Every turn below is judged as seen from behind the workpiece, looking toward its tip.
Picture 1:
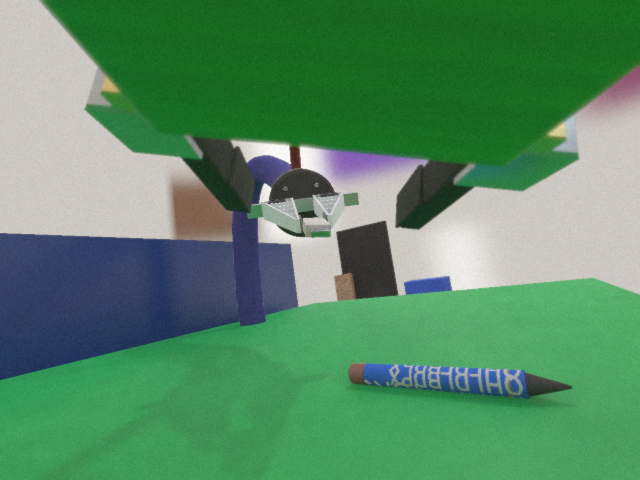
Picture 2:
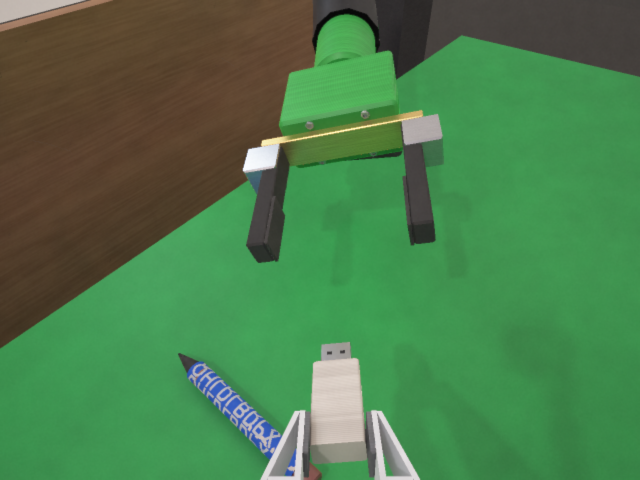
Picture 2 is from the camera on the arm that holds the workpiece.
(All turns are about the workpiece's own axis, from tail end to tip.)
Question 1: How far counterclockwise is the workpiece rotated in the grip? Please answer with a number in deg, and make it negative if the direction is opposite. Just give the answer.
7
